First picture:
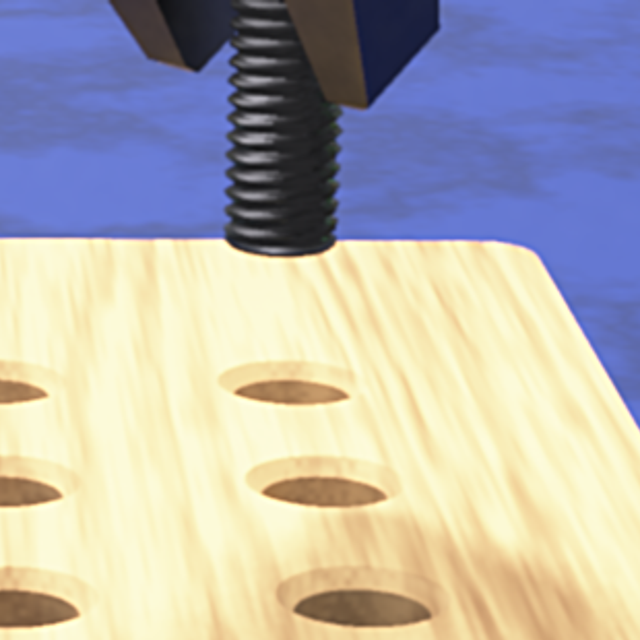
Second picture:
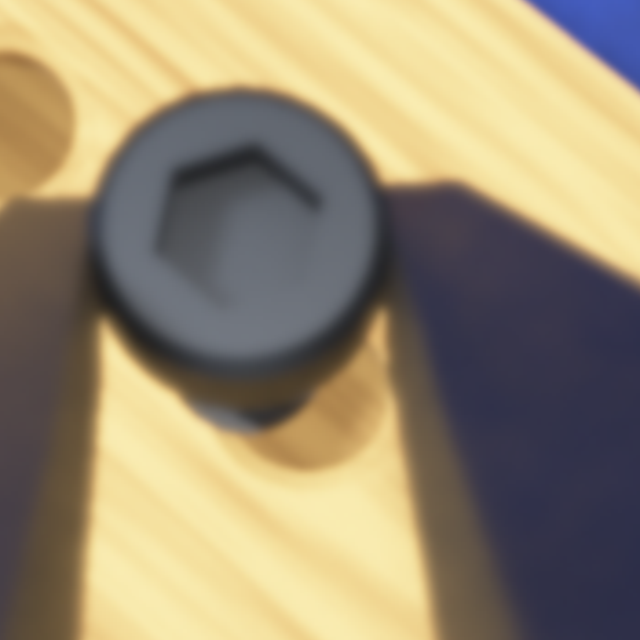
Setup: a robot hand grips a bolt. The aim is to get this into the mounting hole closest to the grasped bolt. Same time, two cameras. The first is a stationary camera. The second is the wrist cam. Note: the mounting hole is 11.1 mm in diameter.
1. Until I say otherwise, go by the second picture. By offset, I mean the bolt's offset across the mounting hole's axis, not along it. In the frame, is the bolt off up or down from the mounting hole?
down
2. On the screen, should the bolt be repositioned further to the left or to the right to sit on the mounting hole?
It should be repositioned further to the right.
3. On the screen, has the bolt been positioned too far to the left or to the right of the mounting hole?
It has been positioned too far to the left.
